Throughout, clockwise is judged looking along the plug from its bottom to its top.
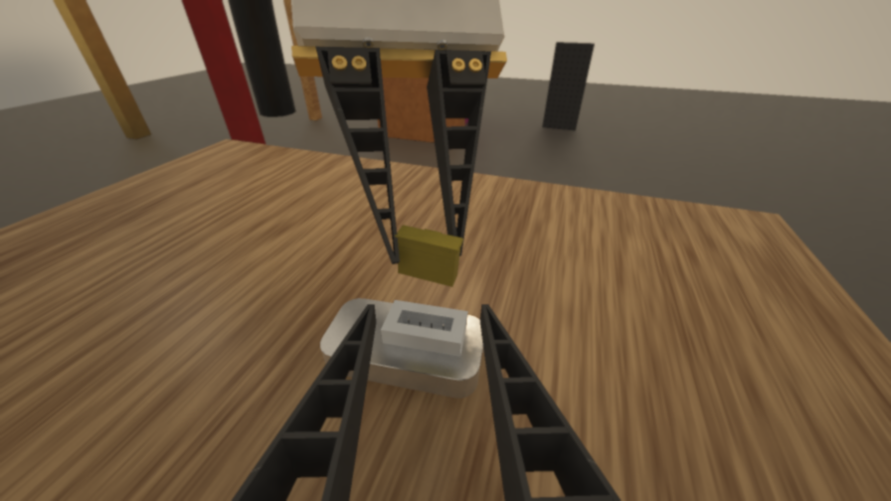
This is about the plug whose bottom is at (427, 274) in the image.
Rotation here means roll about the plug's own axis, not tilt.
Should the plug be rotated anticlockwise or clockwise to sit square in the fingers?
clockwise
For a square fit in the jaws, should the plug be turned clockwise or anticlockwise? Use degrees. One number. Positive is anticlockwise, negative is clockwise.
-29
